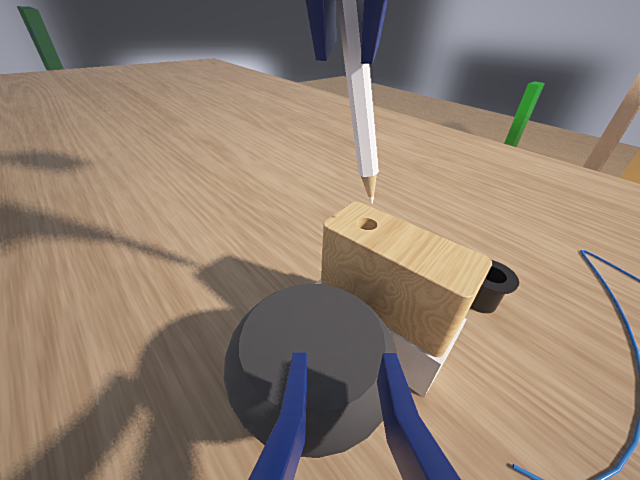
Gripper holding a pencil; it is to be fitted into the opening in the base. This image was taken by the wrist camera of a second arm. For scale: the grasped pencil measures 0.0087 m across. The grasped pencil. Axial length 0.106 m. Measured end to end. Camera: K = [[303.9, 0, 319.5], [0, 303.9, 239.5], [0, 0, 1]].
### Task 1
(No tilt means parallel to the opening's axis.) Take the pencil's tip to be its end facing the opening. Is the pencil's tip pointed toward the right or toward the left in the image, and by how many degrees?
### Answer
Toward the right, 13°

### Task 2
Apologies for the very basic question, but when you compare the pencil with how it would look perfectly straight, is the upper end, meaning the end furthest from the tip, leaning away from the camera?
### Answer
Yes

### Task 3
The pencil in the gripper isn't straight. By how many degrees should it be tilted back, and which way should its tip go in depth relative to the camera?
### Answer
2°, tip away from the camera

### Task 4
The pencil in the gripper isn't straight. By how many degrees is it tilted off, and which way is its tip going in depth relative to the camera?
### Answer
2°, tip toward the camera

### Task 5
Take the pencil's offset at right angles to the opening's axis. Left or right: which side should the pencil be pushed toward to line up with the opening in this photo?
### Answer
left
